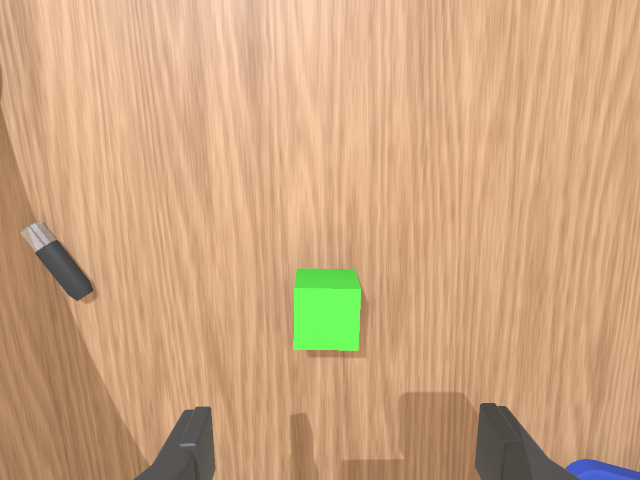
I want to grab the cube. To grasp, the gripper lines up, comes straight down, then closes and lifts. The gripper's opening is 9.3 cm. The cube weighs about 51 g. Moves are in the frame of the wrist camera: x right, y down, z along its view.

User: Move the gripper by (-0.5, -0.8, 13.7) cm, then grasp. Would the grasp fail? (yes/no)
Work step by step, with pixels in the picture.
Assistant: Open fingertips: (255, 333) and (396, 332)
Their height above the table: 0.8 cm
Way in: clear.
The fingers overlap it by 3.0 cm from their tips.
Width at the pads: 3.7 cm
Once gripped, the pads press on it head-on.
Weight: about 51 g
Center of mass: (326, 307), 1.7 cm horizontally from the middle of where it's gripped
The pads can hold that.
Answer: no
